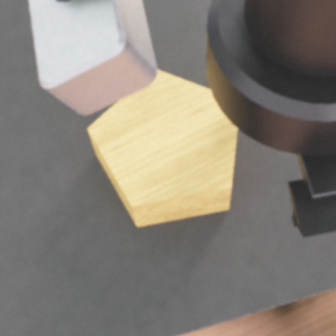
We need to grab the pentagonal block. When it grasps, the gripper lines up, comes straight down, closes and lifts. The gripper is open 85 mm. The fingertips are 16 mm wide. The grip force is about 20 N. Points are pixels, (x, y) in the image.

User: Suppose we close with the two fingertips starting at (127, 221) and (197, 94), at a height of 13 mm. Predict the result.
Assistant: It's held firmly, and lifts cleanly.
